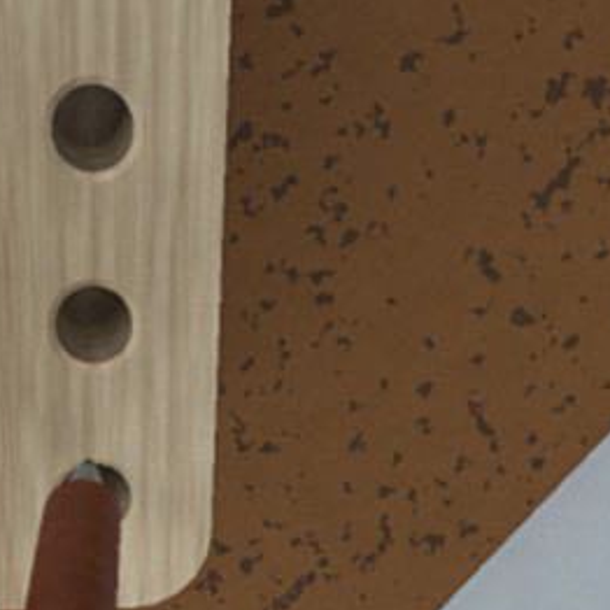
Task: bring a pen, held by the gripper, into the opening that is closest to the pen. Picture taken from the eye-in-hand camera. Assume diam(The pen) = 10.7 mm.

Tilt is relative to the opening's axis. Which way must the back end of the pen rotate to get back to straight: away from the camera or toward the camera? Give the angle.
Away from the camera, 2°

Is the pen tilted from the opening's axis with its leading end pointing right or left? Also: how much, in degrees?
right, 4°

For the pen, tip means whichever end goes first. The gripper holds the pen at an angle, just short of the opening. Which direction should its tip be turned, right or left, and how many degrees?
Left, 4 degrees

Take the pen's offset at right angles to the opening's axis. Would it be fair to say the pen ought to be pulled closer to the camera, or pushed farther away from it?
pushed

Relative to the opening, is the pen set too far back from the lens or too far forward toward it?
Too far forward toward the lens, 7.1 mm.

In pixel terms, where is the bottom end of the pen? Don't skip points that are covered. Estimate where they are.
(88, 461)

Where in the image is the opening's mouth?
(95, 501)

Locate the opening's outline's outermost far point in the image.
(98, 535)

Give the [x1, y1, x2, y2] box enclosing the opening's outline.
[58, 466, 131, 535]

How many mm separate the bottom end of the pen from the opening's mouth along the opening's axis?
2.0 mm

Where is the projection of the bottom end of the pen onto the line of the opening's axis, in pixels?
(95, 505)

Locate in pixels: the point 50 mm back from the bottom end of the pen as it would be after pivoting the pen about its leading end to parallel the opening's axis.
(102, 602)

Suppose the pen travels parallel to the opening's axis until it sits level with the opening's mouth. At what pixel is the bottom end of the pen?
(88, 457)

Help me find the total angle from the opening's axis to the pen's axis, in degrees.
5°
